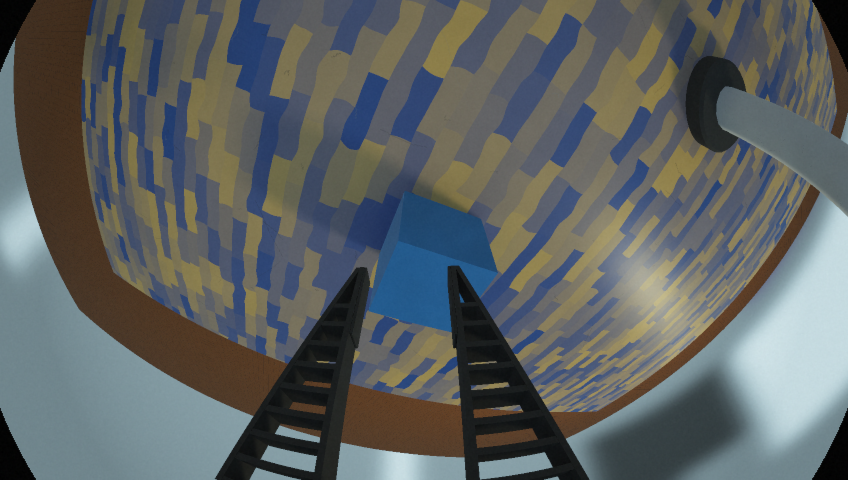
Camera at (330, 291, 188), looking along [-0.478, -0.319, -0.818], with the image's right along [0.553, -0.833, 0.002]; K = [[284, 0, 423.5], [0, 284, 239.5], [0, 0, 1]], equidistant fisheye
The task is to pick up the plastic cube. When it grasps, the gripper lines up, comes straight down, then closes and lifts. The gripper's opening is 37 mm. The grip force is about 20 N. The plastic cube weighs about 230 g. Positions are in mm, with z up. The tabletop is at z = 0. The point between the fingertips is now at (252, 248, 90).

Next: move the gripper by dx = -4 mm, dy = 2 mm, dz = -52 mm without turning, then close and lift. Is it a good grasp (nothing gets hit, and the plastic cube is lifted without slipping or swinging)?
No

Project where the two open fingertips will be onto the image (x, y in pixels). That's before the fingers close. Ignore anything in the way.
(375, 221) and (434, 220)
